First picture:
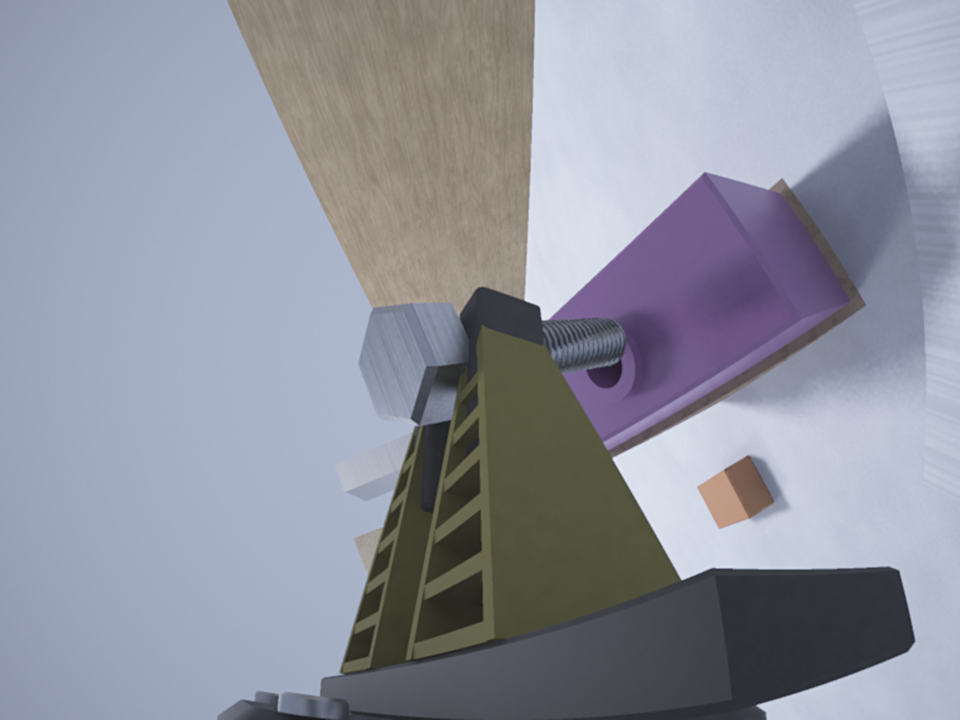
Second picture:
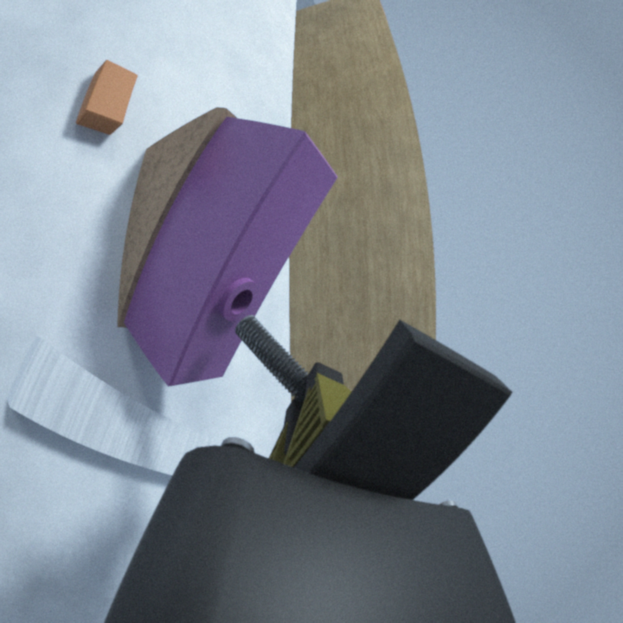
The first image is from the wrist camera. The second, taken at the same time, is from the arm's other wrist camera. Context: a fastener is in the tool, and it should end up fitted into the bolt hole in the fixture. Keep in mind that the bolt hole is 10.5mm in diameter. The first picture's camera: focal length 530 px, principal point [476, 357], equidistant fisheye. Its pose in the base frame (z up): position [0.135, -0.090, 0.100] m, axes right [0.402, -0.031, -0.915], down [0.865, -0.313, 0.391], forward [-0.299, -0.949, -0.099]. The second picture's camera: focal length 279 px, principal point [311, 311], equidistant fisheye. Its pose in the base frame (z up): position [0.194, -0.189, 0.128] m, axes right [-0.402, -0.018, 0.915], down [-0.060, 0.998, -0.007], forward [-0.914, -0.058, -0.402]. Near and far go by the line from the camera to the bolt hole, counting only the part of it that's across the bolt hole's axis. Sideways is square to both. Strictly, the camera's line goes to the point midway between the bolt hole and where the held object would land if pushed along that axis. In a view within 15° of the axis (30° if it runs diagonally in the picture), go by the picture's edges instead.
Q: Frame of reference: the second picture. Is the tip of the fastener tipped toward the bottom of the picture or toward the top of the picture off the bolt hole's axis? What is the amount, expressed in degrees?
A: Up, 7.1°
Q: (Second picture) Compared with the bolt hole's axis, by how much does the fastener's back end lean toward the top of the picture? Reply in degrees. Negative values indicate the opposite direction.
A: -7.1
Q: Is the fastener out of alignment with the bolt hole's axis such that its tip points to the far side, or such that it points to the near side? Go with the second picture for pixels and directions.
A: Near side
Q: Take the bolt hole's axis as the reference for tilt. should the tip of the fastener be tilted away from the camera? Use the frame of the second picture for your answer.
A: yes
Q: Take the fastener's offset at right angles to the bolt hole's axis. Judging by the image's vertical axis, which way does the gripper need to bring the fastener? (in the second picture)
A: Up
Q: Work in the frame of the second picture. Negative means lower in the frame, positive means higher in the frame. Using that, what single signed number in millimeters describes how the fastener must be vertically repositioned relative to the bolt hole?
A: +6 mm
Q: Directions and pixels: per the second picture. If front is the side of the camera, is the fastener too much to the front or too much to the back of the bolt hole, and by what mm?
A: Too much to the back, 5 mm.
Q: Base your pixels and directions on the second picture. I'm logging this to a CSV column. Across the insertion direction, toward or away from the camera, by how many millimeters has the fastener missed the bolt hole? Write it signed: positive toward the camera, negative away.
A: -5
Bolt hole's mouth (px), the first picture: [603, 364]
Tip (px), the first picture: [606, 341]
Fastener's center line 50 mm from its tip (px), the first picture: [405, 363]
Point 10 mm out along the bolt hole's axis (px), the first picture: [572, 373]
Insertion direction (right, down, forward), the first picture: [0.79, -0.16, 0.60]
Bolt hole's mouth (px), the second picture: [242, 302]
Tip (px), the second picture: [244, 324]
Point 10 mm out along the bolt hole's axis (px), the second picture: [260, 316]
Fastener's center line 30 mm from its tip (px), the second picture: [299, 383]
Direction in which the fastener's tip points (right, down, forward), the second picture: [-0.69, -0.65, 0.33]
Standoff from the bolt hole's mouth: 4 mm
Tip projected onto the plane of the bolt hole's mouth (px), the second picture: [237, 318]
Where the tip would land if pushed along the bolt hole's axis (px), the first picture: [618, 338]
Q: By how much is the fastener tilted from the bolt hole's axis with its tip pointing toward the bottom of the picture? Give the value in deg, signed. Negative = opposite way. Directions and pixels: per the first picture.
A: 3.2
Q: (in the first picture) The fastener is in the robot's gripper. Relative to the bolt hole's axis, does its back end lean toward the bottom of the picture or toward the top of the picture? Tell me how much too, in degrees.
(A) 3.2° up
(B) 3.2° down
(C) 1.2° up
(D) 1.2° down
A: A
